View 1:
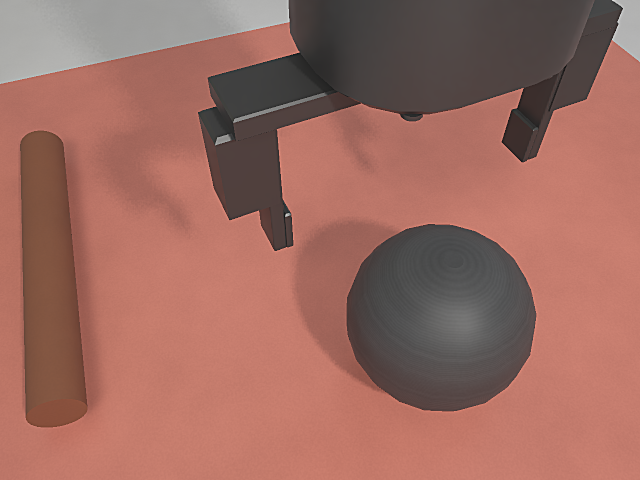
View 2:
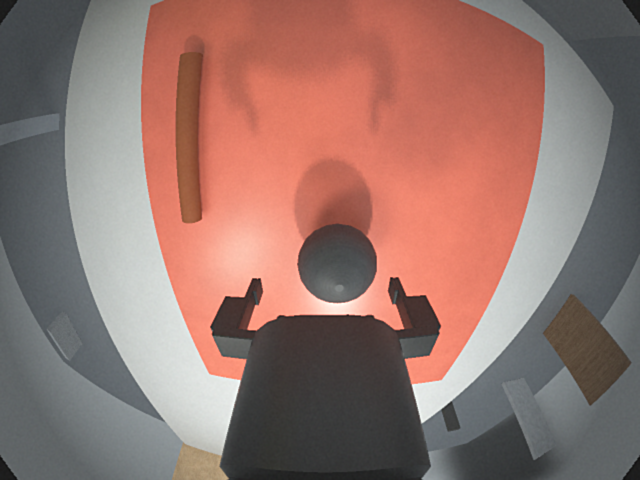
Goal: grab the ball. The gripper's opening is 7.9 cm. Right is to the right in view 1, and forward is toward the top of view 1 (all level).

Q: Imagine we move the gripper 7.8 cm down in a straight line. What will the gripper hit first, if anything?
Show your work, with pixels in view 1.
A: Path of the gripper's tip: (405, 190) to (384, 323)
Height above the table: 8.7 cm to 0.9 cm
After 4.5 cm, a finger hits the ball at (490, 249).
Answer: The ball
